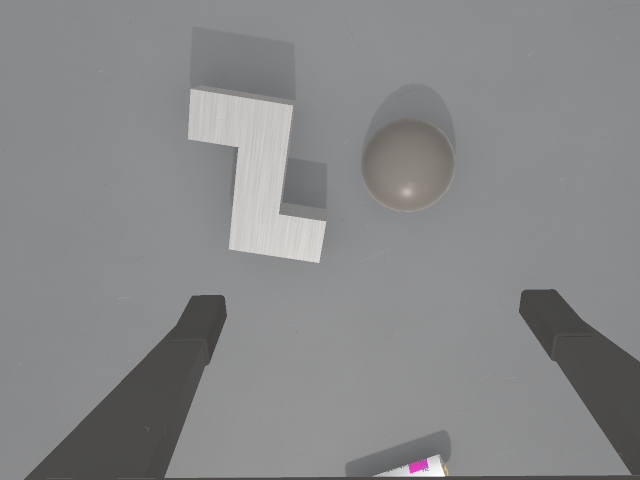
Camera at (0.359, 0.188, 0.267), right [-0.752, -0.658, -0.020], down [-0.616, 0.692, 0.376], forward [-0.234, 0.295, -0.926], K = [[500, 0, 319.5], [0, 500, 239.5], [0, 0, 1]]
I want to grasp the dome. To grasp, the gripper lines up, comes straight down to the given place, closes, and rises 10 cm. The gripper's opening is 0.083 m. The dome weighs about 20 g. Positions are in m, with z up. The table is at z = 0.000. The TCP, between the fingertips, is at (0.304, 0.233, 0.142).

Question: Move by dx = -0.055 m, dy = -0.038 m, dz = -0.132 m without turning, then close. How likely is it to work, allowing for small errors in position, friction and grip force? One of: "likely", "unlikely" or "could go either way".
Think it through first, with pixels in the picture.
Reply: Open fingertips: (398, 196) and (555, 192)
Their height above the table: 0.010 m
Way in: a finger hits the dome at (399, 197).
Answer: unlikely
